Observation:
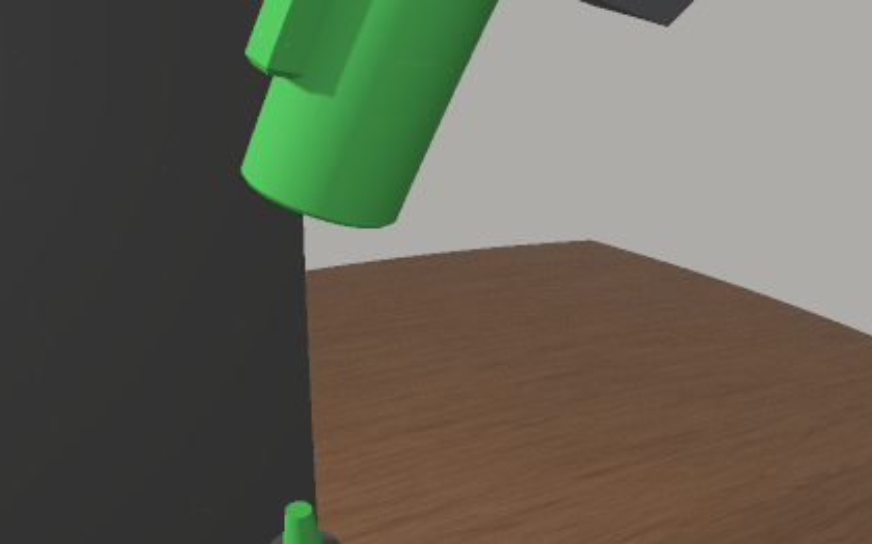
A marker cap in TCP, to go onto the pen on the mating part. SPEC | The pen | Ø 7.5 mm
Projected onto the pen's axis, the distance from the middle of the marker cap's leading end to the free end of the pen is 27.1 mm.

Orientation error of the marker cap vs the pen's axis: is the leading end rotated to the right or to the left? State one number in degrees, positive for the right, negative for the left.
-22
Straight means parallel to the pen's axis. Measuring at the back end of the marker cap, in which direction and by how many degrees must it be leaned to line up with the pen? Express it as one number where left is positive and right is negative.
+22°
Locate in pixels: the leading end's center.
(318, 193)
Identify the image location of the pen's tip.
(298, 509)
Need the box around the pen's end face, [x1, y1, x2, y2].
[285, 501, 311, 518]
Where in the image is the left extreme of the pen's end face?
(285, 511)
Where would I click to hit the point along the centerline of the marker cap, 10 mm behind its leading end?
(374, 57)
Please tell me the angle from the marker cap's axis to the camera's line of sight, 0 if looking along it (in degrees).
73
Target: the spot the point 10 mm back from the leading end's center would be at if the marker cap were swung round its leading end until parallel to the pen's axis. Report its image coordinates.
(311, 49)
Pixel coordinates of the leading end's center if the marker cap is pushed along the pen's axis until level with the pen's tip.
(338, 506)
